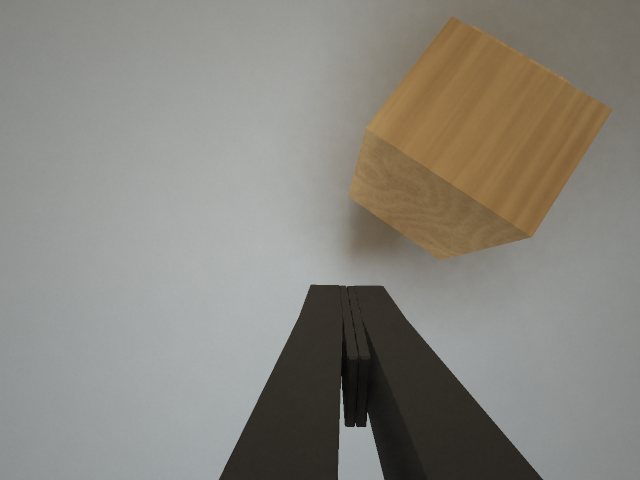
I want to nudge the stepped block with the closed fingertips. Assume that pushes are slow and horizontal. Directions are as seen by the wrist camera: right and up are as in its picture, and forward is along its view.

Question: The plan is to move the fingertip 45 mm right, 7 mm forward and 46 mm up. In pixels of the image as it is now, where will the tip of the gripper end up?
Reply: (467, 180)

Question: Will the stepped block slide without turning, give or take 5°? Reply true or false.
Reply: false

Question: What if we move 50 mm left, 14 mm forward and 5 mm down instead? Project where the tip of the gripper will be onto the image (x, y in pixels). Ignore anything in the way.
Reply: (214, 313)
